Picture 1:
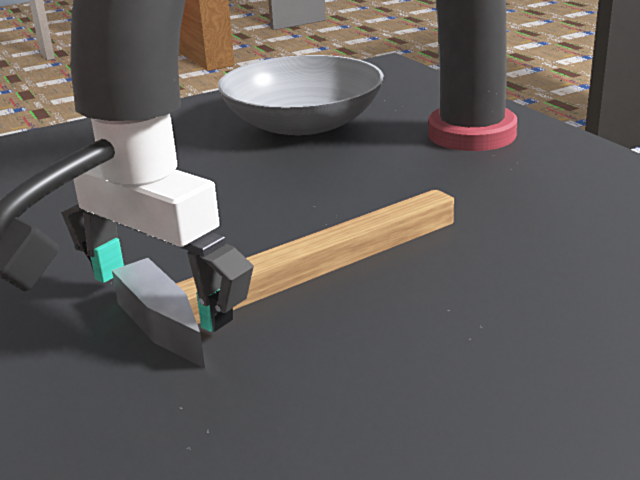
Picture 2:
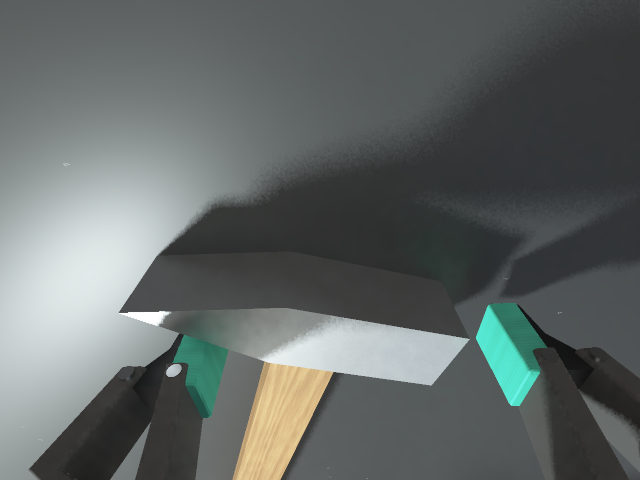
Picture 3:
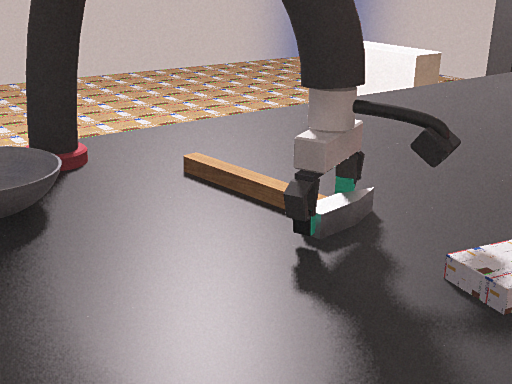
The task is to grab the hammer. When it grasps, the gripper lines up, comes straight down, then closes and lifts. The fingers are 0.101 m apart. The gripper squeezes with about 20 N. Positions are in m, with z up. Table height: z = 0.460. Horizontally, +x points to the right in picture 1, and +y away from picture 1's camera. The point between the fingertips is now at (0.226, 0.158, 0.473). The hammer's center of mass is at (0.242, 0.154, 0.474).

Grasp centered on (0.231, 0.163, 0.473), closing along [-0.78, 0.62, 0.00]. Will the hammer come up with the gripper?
Yes
